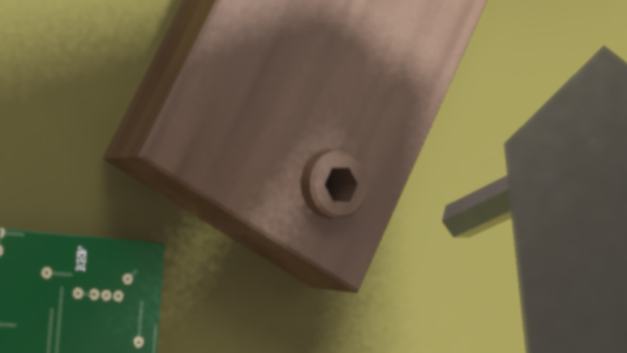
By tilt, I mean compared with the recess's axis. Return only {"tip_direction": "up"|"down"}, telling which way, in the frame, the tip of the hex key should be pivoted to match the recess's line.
{"tip_direction": "up"}
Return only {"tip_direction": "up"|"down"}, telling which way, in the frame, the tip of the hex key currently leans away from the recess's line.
{"tip_direction": "down"}
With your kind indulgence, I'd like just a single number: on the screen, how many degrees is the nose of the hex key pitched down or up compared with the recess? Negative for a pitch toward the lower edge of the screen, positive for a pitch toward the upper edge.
-18°
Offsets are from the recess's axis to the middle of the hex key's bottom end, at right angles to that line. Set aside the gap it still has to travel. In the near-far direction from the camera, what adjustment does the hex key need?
Move it nearer the camera.
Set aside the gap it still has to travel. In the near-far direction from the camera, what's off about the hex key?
It's too far from the camera.
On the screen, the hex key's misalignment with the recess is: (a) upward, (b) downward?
(b) downward
